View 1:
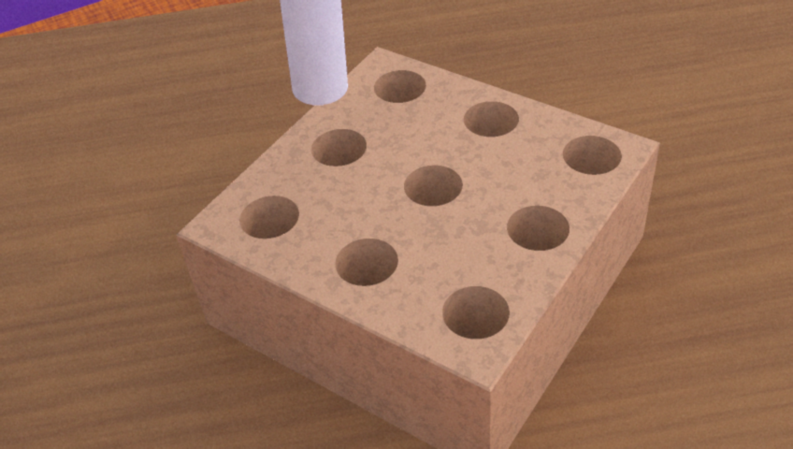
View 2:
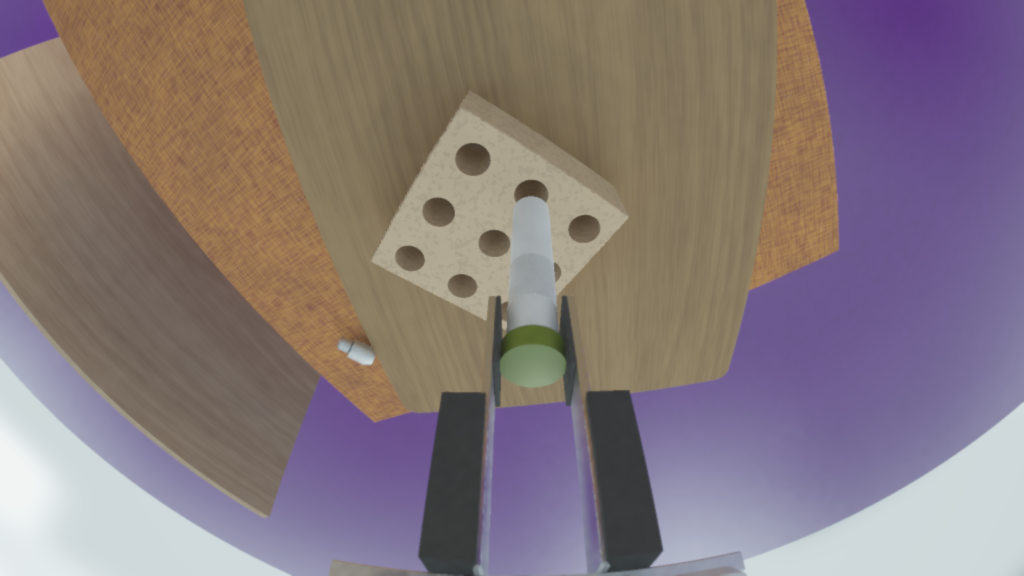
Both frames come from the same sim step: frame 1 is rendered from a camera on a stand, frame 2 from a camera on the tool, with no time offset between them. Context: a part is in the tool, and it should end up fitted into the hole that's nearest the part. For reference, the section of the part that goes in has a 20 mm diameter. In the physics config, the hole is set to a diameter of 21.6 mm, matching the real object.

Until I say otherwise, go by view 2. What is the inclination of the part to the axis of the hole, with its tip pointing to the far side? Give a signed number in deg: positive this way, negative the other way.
-2

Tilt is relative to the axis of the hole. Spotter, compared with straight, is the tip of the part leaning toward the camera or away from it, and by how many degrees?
Toward the camera, 2°

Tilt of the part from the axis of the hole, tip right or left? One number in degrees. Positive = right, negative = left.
1

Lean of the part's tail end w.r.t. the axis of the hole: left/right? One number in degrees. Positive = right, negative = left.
-1

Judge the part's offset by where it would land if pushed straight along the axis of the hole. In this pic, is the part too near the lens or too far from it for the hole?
Too near

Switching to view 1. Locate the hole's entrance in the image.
(338, 147)

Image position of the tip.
(320, 89)

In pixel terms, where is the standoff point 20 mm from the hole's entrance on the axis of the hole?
(332, 106)

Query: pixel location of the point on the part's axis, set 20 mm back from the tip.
(315, 43)

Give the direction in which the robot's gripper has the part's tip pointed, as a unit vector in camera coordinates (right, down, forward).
[0.02, 0.67, 0.74]

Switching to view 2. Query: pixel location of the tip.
(530, 211)

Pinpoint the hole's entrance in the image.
(531, 195)

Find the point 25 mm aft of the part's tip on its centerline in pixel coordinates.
(531, 235)

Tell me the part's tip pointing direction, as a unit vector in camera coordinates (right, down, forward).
[0.03, -0.64, 0.77]

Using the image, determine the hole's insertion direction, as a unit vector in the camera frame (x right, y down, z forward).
[0.01, -0.60, 0.80]

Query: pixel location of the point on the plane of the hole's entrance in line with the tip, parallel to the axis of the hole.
(529, 190)

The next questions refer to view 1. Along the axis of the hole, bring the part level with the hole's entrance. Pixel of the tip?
(330, 149)

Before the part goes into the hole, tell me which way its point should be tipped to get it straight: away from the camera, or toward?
Toward

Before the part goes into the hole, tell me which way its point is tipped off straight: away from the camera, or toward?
Away

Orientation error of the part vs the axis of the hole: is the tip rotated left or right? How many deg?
2° left

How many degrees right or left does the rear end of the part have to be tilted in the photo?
2° left.
